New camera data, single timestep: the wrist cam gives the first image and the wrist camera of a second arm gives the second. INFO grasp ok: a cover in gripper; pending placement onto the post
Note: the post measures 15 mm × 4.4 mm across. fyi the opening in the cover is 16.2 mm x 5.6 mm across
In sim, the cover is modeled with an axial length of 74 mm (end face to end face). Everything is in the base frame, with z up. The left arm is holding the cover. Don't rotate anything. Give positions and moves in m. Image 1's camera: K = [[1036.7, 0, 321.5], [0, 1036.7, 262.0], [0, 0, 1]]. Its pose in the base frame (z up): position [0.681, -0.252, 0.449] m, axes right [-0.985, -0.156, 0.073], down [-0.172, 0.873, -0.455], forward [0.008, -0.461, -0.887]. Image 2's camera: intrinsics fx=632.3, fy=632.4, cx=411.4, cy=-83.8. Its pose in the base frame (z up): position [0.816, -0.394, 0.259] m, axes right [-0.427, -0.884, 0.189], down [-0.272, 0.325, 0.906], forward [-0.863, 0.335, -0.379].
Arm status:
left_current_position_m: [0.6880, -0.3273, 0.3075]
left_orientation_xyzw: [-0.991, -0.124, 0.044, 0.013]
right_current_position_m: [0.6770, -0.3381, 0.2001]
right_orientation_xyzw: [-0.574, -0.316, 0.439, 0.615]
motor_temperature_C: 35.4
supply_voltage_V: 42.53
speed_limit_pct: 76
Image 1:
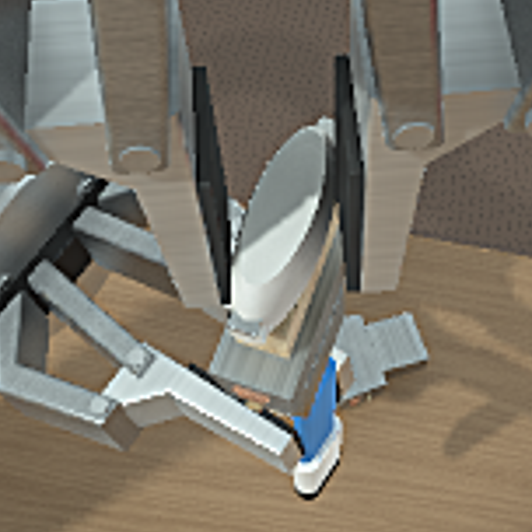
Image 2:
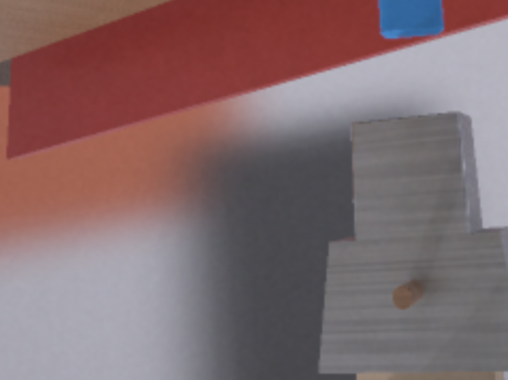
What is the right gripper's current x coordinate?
0.6770 m

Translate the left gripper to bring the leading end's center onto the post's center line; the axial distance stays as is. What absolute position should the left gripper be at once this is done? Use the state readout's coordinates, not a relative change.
[0.6845, -0.3274, 0.3077]
